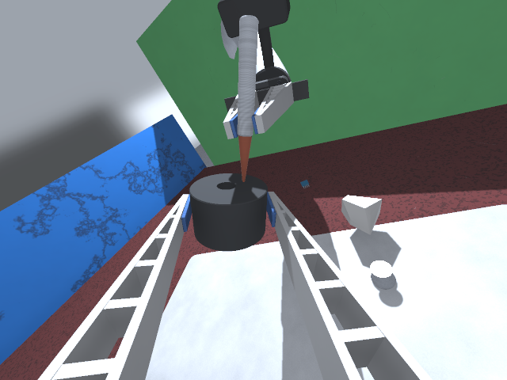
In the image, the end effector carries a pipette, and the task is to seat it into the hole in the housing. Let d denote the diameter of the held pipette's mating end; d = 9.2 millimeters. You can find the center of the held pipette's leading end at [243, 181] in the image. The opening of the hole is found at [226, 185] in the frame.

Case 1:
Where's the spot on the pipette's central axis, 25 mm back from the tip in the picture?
[244, 146]
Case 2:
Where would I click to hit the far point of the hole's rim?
[226, 182]
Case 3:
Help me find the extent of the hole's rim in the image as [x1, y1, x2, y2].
[216, 182, 236, 189]
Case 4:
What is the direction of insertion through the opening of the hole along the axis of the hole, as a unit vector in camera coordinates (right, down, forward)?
[-0.02, 0.91, 0.42]
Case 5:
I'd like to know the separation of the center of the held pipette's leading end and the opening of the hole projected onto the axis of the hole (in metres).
0.0011
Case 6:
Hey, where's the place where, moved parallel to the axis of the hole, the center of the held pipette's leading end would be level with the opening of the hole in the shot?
[243, 182]
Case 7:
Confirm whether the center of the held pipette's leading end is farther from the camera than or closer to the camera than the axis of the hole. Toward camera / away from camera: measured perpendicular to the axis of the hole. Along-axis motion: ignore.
Farther
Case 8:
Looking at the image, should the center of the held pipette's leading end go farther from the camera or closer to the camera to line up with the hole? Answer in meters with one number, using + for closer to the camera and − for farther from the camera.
0.0047
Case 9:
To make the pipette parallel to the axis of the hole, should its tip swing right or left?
Right
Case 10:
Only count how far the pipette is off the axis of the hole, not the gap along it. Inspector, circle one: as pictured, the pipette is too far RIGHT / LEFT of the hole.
Right
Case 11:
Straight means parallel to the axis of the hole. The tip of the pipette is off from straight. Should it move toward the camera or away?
away
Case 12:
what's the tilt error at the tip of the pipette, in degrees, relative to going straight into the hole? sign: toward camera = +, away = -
+2°
